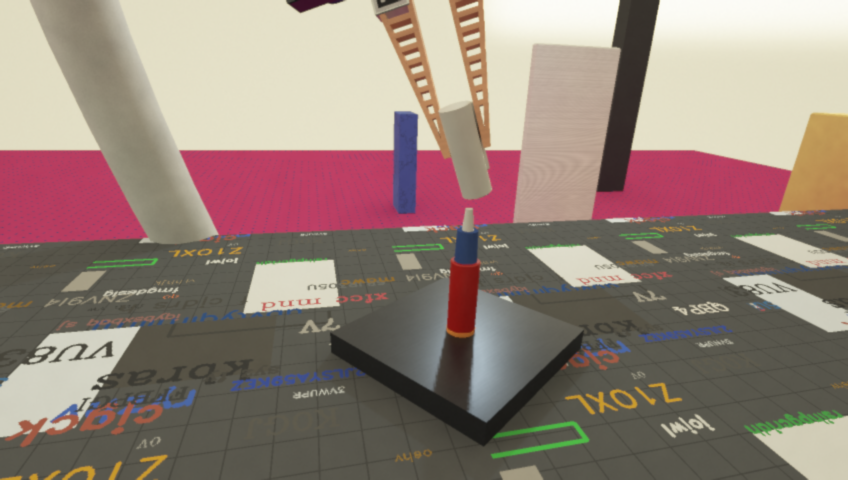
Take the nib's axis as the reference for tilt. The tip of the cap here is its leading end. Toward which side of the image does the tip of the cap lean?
Right

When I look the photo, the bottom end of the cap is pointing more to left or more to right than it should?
right

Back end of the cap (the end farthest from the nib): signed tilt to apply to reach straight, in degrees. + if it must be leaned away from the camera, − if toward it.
9°

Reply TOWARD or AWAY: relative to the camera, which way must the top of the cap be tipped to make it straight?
AWAY

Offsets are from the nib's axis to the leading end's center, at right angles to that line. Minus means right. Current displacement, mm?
-3.3 mm

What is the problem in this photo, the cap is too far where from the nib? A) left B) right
B

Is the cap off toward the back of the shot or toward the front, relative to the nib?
Toward the back

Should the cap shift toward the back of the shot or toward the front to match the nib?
Toward the front
